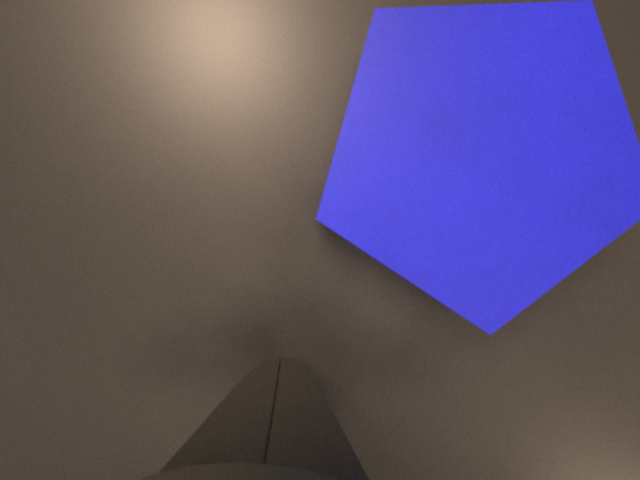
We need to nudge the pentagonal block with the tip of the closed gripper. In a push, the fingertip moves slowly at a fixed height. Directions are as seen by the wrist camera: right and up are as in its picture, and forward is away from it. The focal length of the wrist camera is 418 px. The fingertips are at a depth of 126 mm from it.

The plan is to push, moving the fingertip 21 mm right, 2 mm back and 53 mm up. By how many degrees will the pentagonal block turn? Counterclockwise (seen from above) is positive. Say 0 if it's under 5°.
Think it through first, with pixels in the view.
The push goes from [281, 364] to [350, 189].
In the view, it goes mostly up.
The center of mass is at [468, 162]. Projected to the push's height, it's at [458, 166].
The push's line passes left of the center of mass.
Pushing up, left of the center of mass, turns it clockwise.
Answer: -10

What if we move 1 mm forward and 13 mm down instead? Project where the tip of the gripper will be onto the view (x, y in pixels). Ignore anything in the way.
[281, 408]
